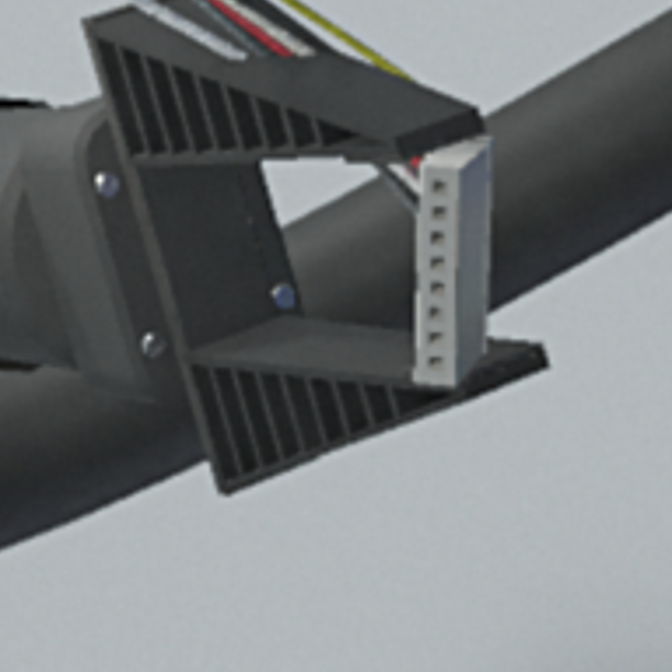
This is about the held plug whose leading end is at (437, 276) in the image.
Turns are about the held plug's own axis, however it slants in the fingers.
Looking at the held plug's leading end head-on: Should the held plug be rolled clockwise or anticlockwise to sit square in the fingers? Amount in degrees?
17° anticlockwise
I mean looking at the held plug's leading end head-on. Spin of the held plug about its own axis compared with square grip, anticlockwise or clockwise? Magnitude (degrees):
17° clockwise
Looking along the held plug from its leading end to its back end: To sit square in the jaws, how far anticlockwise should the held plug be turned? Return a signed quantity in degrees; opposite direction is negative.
17
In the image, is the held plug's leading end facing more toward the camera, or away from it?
toward
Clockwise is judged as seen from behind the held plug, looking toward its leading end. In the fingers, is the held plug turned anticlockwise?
yes
